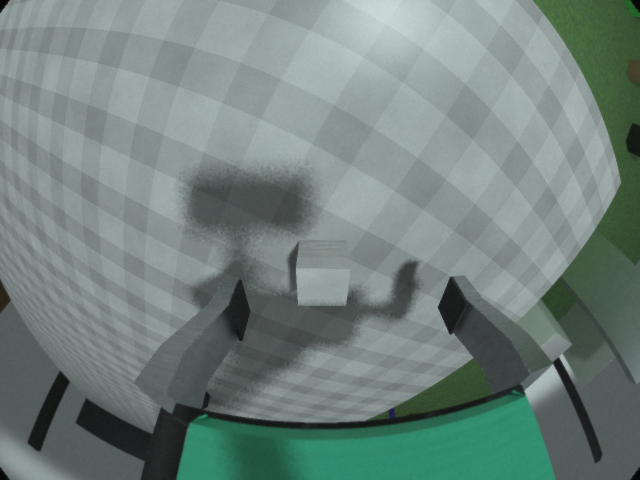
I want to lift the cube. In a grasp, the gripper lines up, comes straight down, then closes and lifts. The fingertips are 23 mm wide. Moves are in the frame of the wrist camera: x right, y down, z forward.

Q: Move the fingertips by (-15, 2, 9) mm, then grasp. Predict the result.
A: The fingers miss it, and close on air.

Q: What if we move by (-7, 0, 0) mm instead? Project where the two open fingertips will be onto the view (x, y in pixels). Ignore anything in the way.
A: (234, 295) and (432, 293)

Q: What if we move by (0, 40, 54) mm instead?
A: (270, 331) and (405, 328)
